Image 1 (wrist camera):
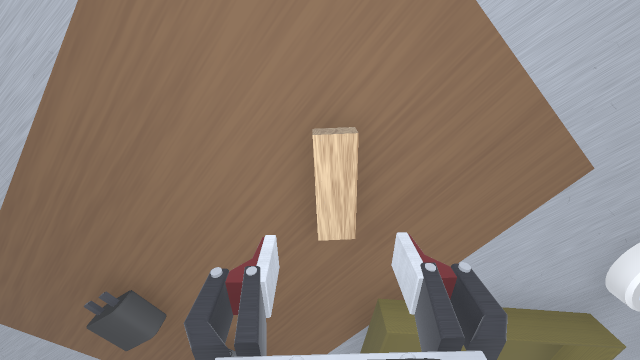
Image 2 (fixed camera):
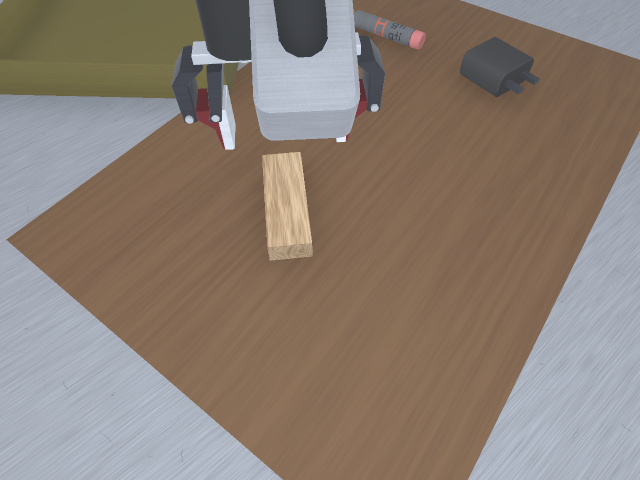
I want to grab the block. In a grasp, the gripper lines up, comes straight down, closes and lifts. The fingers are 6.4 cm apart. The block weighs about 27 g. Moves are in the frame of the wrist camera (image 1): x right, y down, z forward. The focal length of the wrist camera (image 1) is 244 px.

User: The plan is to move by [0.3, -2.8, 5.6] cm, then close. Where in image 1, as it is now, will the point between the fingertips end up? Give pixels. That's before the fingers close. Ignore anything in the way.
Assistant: [334, 194]

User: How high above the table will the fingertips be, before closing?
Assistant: 0.7 cm

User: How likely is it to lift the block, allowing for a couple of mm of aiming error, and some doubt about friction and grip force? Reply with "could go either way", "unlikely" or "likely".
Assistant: likely

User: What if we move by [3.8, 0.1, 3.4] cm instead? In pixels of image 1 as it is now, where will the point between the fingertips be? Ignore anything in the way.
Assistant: [386, 237]

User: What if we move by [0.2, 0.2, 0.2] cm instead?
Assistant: [340, 252]
